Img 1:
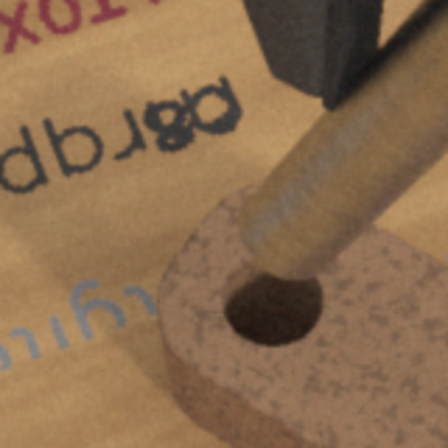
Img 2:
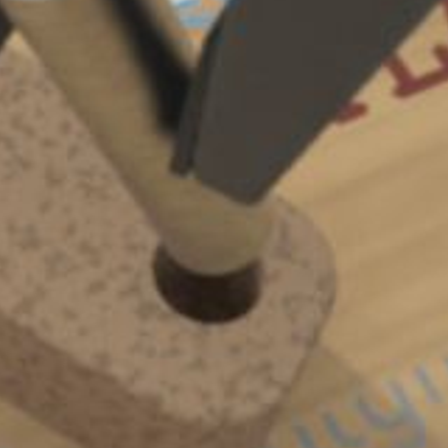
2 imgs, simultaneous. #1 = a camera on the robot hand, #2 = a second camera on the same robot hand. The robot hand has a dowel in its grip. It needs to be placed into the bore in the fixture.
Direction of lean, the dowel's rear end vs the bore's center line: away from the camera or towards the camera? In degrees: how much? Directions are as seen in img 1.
Away, 1°
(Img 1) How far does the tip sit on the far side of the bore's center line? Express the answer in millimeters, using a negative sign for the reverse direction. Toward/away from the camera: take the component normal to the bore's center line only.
1
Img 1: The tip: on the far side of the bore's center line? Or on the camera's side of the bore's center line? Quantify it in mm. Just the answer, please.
Far side, 1 mm
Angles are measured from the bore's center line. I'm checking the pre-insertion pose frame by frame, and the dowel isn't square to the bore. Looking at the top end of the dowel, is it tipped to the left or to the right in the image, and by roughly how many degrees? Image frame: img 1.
To the right, about 24°
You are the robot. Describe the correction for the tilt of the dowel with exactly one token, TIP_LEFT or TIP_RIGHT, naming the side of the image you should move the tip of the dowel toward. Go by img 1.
TIP_RIGHT
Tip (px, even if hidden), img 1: (280, 239)
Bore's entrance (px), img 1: (272, 299)
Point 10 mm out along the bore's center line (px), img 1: (272, 258)
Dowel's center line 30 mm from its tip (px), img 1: (426, 88)
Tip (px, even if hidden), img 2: (222, 225)
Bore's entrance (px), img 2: (209, 270)
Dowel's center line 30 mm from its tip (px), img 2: (121, 57)
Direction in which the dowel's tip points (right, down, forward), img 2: [0.30, 0.55, 0.78]
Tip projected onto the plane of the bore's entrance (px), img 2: (202, 283)
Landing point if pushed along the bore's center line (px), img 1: (279, 289)
